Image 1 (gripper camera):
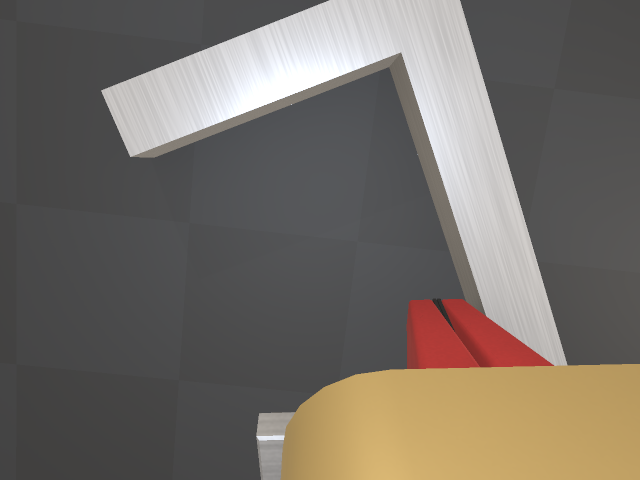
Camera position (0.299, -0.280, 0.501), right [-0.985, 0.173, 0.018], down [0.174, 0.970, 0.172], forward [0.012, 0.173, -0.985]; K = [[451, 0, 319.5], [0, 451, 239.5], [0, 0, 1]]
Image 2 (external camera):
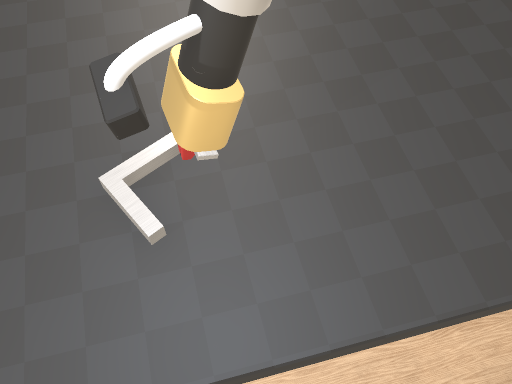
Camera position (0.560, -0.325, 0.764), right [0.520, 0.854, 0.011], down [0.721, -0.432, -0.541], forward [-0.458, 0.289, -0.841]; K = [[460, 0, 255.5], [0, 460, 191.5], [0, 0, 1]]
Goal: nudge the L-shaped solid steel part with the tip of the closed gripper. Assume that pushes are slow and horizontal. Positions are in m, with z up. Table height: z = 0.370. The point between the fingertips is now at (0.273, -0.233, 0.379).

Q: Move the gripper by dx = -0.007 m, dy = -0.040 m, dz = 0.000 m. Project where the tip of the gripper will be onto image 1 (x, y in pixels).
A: (441, 167)

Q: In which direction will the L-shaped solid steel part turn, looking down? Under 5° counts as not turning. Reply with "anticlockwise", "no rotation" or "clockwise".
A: anticlockwise

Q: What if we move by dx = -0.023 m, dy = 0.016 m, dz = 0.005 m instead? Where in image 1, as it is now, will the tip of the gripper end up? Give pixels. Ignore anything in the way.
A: (528, 358)
